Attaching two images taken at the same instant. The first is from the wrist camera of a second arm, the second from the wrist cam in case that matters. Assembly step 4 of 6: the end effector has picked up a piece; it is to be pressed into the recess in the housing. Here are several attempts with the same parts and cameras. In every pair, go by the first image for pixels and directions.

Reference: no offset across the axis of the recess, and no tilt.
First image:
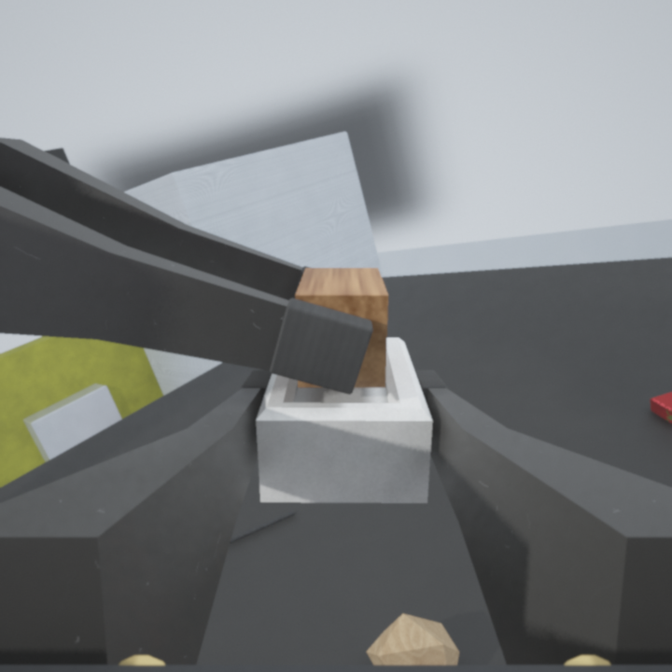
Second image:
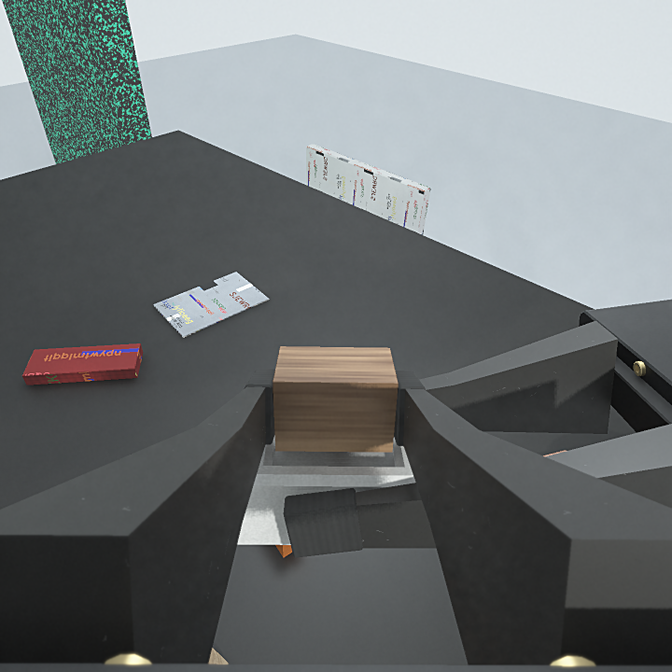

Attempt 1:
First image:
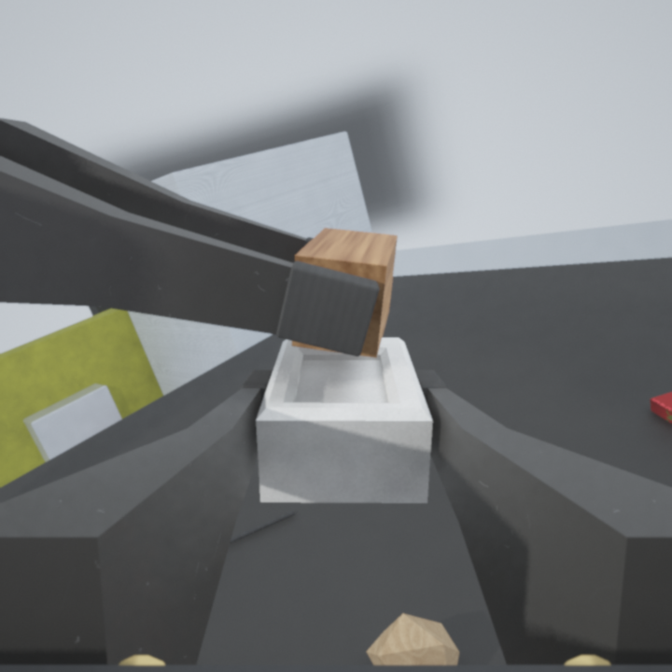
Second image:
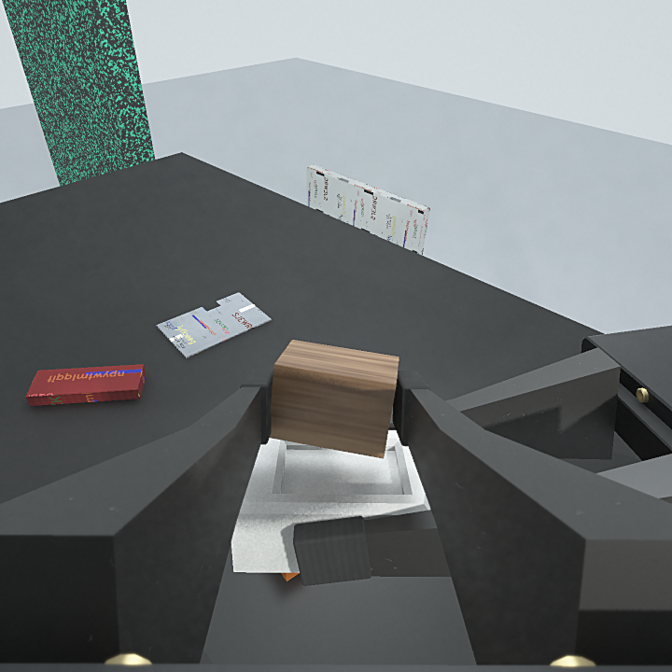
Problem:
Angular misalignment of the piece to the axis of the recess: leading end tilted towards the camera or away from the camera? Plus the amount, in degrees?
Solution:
5° away
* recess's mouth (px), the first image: [341, 371]
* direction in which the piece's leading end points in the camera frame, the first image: [-0.07, 0.92, 0.40]
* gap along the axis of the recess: 11.5 mm
